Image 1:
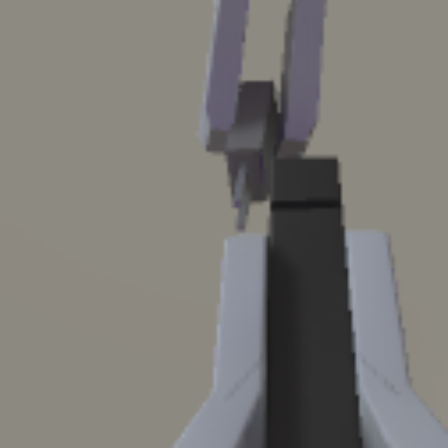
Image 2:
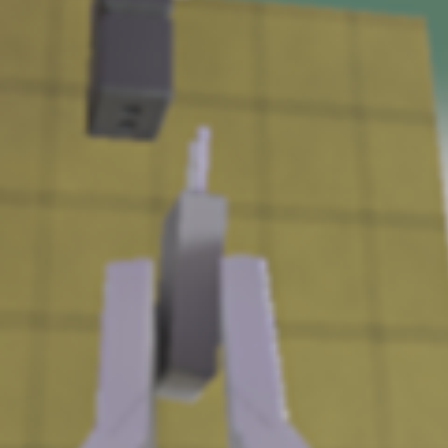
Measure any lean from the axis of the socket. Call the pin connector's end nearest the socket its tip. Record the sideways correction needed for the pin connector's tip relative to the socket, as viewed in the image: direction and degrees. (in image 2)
Left, 5°
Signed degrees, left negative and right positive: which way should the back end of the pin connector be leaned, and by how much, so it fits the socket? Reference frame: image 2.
+5°
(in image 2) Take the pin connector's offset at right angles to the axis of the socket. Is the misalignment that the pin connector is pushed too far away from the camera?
Yes
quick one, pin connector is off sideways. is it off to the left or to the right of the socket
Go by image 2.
to the right
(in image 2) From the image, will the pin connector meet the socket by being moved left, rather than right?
Yes
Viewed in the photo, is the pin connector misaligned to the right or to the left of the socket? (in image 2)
Right
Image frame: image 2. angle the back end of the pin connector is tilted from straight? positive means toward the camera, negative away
+2°
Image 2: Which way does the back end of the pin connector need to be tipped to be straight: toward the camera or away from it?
The back end needs to be tipped away from the camera.
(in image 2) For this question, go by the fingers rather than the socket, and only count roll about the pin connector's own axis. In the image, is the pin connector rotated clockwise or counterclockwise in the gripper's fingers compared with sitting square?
clockwise
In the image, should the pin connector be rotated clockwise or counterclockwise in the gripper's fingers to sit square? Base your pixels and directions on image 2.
counterclockwise
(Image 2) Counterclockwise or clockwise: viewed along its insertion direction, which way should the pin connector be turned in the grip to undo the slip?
It should be turned counterclockwise in the grip.
